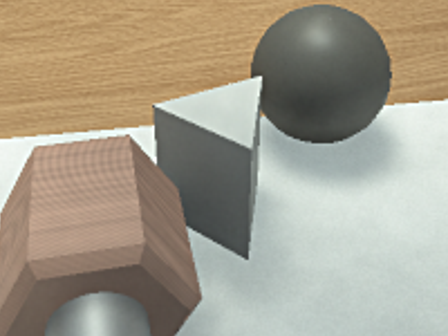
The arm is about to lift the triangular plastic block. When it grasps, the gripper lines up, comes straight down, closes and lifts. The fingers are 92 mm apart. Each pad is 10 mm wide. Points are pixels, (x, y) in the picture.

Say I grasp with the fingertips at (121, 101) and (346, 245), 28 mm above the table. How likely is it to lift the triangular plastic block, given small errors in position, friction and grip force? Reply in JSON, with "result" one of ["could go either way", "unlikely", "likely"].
{"result": "likely"}
